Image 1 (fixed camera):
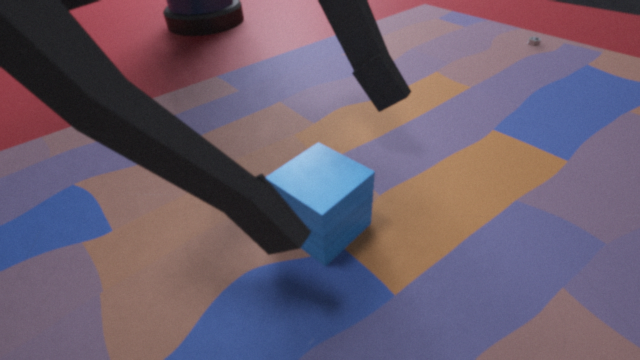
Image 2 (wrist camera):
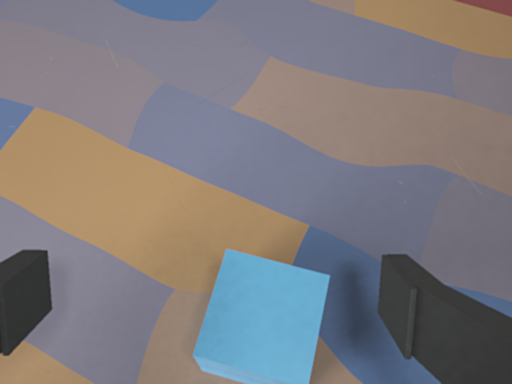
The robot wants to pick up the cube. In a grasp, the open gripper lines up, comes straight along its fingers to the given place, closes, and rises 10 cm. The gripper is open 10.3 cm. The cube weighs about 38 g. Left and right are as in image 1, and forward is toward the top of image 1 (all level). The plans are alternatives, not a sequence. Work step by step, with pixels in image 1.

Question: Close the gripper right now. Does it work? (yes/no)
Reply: Open fingertips: (295, 236) and (392, 105)
Their height above the table: 3.6 cm
Way in: clear.
The fingers overlap it by 0.6 cm from their tips.
Width at the pads: 3.5 cm
Once gripped, the pads press on it about 10° from head-on.
Weight: about 38 g
Center of mass: (321, 202)
The pads can hold that.
Answer: yes

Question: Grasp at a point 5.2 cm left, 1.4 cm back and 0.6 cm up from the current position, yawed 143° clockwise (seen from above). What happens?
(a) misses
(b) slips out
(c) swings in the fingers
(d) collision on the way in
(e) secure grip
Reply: Open fingertips: (235, 110) and (225, 275)
Their height above the table: 4.2 cm
Way in: clear.
Between the pads: nothing. They close 0.5 cm to the side of it.
Answer: a

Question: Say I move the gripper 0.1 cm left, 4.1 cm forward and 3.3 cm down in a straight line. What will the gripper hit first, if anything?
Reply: Path of the gripper's tip: (353, 157) to (345, 159)
Height above the table: 3.6 cm to 0.3 cm
After 2.5 cm, a finger hits the cube at (312, 220).
Answer: The cube

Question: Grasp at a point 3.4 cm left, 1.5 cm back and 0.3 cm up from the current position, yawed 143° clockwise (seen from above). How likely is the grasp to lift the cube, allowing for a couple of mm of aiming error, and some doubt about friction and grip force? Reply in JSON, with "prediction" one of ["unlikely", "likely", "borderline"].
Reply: Open fingertips: (271, 113) and (285, 280)
Their height above the table: 4.0 cm
Way in: clear.
The fingers overlap it by 0.1 cm from their tips.
They meet a corner or a slope.
That's too steep for friction to hold.
Answer: {"prediction": "unlikely"}

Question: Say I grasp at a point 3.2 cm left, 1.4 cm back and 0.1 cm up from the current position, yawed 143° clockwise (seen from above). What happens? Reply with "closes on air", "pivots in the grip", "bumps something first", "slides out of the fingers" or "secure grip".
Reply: Open fingertips: (275, 116) and (292, 281)
Their height above the table: 3.8 cm
Way in: clear.
The fingers overlap it by 0.5 cm from their tips.
They meet a corner or a slope.
That's too steep for friction to hold.
Answer: slides out of the fingers

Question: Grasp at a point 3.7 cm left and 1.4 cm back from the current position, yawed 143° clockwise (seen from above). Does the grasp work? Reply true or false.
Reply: Open fingertips: (266, 118) and (276, 283)
Their height above the table: 3.6 cm
Way in: clear.
The fingers overlap it by 0.6 cm from their tips.
They meet a corner or a slope.
That's too steep for friction to hold.
Answer: false

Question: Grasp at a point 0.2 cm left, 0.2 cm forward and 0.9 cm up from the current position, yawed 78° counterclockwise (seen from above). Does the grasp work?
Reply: Open fingertips: (269, 104) and (460, 185)
Their height above the table: 4.6 cm
Way in: clear.
Between the pads: nothing. They close 0.6 cm short of it.
Answer: No.

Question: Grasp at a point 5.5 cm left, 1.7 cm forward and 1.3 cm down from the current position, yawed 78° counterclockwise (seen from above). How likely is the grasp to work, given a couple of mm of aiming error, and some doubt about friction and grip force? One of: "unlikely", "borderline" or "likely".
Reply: Open fingertips: (188, 127) and (321, 202)
Their height above the table: 2.4 cm
Way in: a finger hits the cube at (315, 210).
Answer: unlikely
